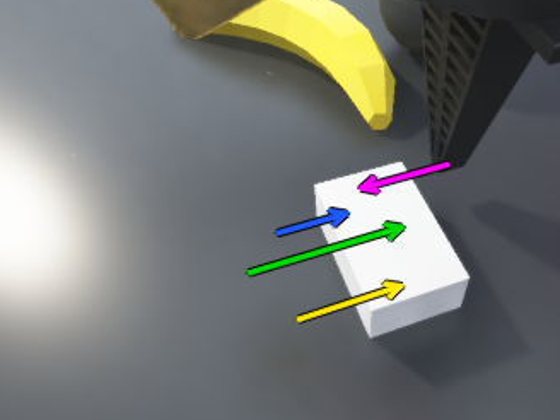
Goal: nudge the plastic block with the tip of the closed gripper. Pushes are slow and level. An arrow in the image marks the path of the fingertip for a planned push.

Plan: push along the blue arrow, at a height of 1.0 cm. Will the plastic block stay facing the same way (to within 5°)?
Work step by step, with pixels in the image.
The push goes from [278, 232] to [345, 213].
In the image, it goes mostly right.
The center of mass is at [386, 244].
The push's line passes above the center of mass.
Pushing right, above the center of mass, turns it clockwise.
Answer: No.
